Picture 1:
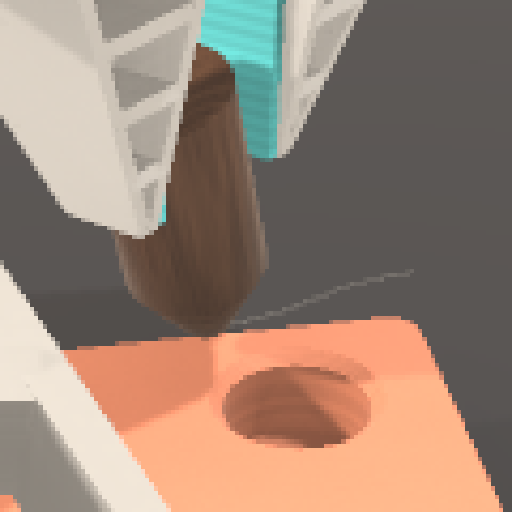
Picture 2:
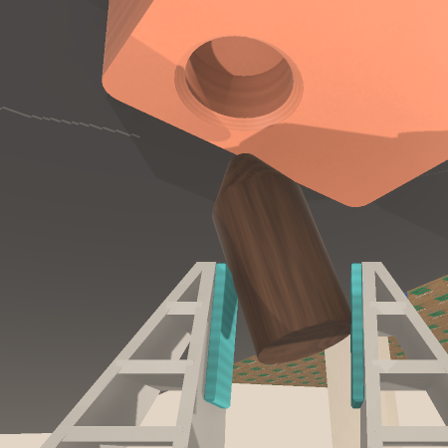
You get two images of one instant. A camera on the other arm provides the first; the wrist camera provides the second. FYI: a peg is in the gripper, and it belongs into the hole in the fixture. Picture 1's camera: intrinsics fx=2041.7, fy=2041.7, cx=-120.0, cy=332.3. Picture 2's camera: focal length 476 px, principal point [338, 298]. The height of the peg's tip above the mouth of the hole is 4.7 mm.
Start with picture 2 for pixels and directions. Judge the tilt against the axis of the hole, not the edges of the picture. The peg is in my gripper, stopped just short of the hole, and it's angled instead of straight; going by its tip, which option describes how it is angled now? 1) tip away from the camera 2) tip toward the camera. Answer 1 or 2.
1
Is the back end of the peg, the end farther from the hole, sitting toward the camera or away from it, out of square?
Toward the camera
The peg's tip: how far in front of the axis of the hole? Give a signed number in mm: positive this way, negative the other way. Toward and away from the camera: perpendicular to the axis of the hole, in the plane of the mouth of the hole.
-17
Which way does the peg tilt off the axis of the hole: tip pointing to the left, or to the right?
left
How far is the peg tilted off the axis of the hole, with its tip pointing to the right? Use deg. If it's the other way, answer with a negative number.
-15
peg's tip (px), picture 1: [208, 321]
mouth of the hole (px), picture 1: [296, 396]
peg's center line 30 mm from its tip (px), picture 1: [174, 169]
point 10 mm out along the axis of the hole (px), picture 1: [297, 337]
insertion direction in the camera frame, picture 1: [0.10, 0.83, 0.55]
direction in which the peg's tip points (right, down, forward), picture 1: [0.26, 0.67, 0.69]
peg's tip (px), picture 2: [242, 163]
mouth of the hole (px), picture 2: [240, 88]
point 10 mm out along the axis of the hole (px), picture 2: [242, 131]
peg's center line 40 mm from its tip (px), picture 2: [301, 324]
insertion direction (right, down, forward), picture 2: [-0.09, -0.94, 0.33]
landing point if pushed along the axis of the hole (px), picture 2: [242, 145]
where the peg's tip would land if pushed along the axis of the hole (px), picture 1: [208, 348]
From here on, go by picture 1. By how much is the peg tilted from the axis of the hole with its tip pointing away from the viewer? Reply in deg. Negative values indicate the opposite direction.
14
